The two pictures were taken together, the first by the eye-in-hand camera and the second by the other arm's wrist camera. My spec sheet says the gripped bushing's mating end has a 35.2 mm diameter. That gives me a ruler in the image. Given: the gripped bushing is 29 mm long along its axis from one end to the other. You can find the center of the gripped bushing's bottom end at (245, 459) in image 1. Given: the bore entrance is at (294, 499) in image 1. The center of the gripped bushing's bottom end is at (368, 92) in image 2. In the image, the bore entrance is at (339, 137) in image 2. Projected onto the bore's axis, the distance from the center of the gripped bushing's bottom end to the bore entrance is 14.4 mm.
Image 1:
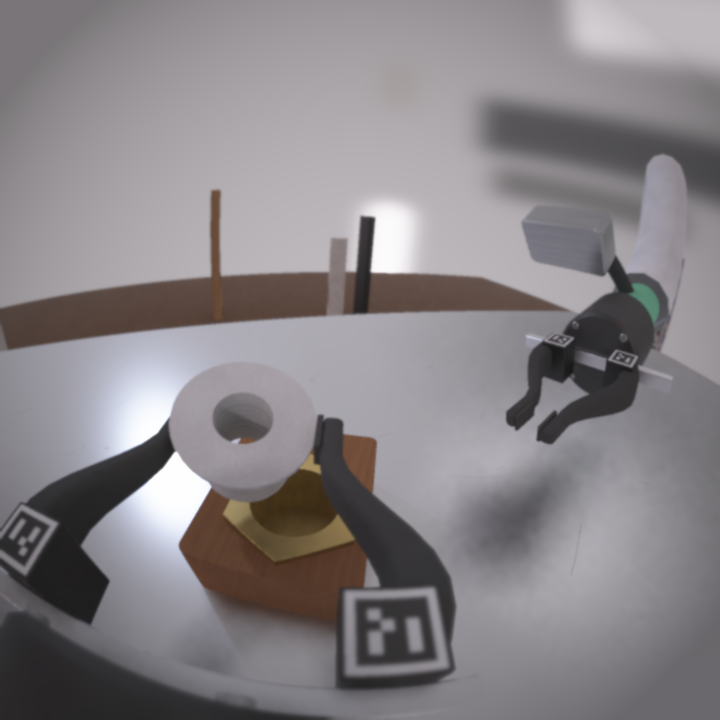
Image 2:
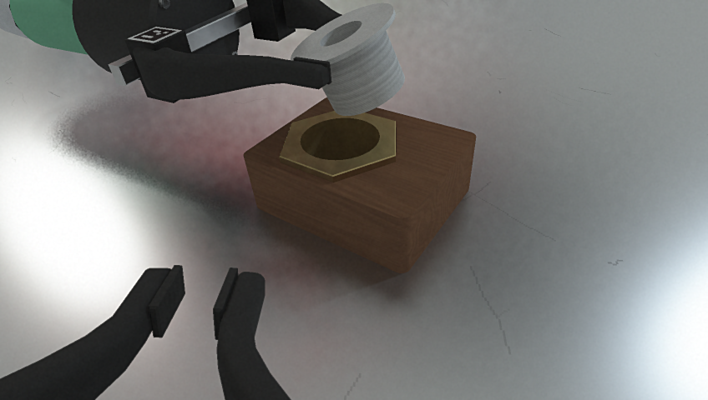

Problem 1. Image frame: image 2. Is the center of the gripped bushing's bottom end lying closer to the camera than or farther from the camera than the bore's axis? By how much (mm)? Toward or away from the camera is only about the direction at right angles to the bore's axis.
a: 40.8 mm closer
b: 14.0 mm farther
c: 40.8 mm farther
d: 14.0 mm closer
b
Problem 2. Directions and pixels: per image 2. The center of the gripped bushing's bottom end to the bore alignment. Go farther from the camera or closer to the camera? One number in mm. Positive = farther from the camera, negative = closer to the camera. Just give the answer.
-14.0
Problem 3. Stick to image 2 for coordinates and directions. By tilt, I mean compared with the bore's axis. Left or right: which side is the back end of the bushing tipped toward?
Left
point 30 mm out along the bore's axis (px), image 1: (290, 442)
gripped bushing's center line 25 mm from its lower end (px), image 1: (243, 424)
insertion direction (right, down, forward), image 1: [-0.08, 0.91, 0.42]
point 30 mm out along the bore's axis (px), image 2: (334, 74)
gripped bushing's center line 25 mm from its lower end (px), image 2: (344, 42)
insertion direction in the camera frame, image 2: [0.06, 0.77, 0.63]
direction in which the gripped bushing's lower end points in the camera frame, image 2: [0.42, 0.70, 0.58]
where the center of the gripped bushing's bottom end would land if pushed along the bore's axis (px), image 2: (369, 120)
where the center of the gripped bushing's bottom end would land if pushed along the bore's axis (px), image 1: (250, 484)
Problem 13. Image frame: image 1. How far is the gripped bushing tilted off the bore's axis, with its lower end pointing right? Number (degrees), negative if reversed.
-4
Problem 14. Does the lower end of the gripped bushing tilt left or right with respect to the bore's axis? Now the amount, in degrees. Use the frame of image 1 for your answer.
left, 4°
